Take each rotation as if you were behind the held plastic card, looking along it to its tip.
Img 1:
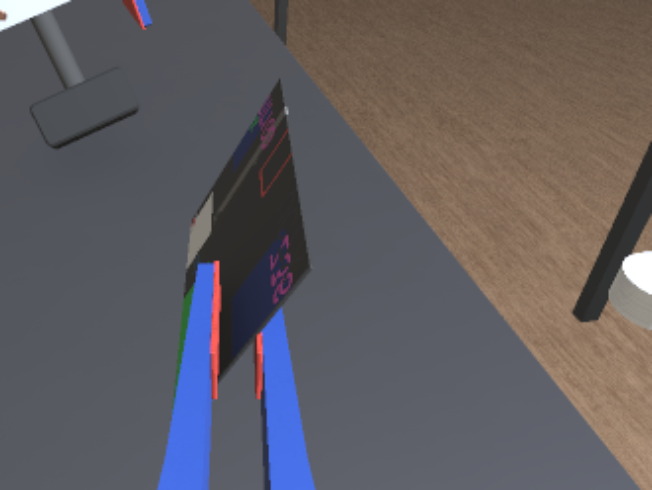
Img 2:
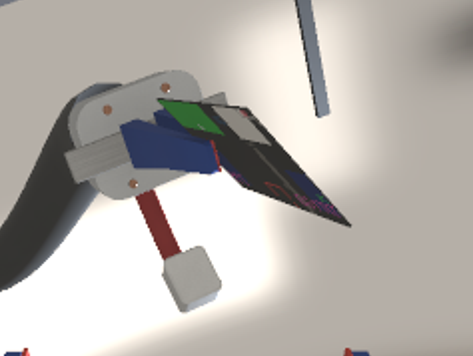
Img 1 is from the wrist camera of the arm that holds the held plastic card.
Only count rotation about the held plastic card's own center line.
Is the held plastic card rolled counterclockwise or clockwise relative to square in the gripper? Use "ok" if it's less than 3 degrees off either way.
clockwise
